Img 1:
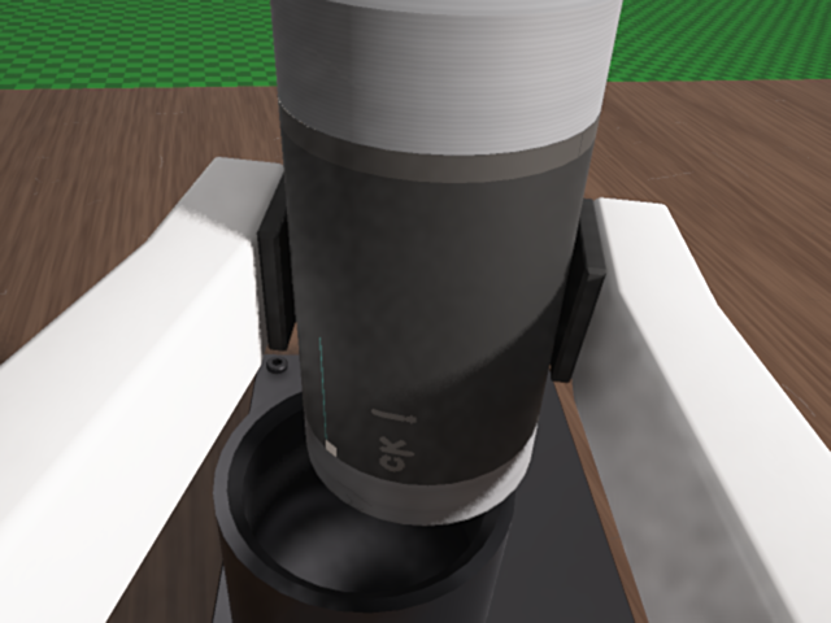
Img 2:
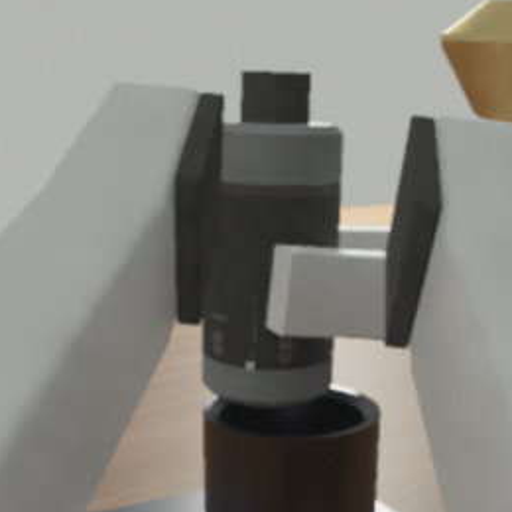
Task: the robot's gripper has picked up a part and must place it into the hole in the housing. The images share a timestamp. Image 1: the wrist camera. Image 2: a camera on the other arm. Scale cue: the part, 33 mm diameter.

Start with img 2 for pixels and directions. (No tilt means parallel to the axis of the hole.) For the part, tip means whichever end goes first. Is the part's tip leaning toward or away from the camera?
It's leaning away from the camera.
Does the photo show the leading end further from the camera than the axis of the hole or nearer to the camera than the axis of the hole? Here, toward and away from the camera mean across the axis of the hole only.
Further
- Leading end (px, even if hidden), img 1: (418, 439)
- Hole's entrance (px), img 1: (367, 471)
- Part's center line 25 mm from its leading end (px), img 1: (426, 304)
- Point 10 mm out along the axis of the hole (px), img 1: (369, 424)
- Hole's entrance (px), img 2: (291, 407)
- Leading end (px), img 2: (266, 386)
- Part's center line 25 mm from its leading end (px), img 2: (269, 290)
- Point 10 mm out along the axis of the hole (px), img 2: (292, 369)
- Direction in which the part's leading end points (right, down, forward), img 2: [-0.03, 0.98, 0.19]
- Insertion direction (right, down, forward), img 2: [-0.01, 0.99, 0.16]
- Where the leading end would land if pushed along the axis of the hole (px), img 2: (266, 401)
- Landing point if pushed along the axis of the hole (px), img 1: (416, 457)
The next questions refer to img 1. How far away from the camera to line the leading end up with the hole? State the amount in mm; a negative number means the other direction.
-3.6
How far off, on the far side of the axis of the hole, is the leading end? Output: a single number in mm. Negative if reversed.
3.6
